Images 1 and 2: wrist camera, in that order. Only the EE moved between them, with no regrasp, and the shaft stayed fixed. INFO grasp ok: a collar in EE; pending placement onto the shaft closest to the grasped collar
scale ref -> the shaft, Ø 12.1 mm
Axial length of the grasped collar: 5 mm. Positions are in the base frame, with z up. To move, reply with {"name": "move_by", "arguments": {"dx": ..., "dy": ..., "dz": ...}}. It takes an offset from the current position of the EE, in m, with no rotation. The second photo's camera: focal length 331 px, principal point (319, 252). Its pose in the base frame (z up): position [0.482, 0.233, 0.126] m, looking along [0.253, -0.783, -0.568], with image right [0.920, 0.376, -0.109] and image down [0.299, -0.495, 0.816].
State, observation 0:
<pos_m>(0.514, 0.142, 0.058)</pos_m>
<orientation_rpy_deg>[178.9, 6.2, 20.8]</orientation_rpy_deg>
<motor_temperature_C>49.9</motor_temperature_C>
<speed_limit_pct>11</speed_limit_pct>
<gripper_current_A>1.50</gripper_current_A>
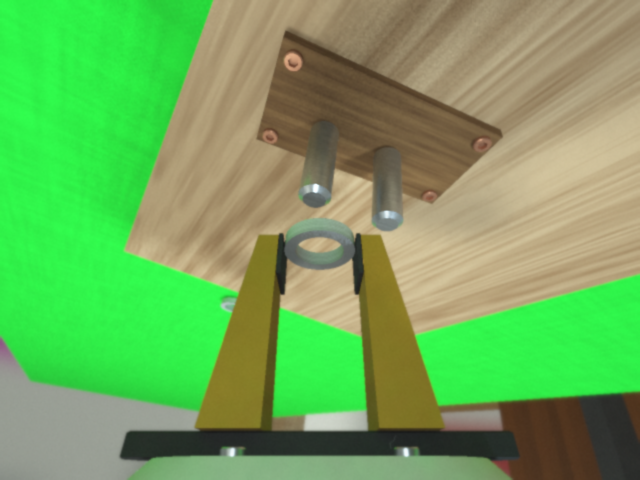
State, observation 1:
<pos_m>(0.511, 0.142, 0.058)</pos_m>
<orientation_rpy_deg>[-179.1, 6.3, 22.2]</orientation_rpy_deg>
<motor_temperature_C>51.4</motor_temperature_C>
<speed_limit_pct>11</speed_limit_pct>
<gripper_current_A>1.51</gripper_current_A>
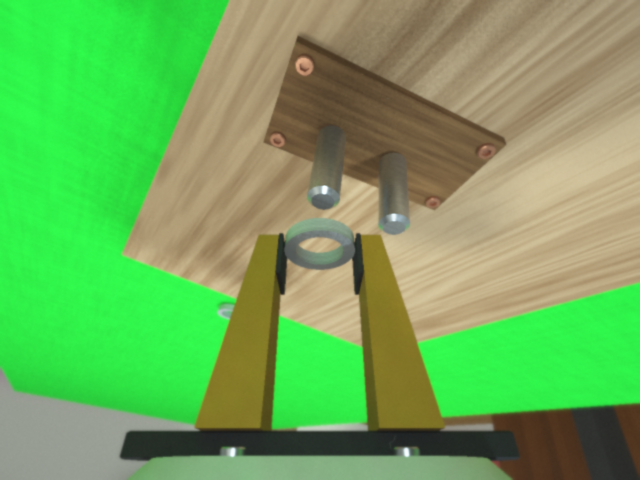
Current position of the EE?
(0.511, 0.142, 0.058)
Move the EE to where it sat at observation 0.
{"name": "move_by", "arguments": {"dx": 0.003, "dy": 0.000, "dz": 0.000}}
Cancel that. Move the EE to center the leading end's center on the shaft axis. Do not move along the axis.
{"name": "move_by", "arguments": {"dx": -0.003, "dy": 0.006, "dz": 0.000}}
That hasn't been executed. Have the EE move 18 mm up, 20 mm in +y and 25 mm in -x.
{"name": "move_by", "arguments": {"dx": -0.025, "dy": 0.020, "dz": 0.018}}
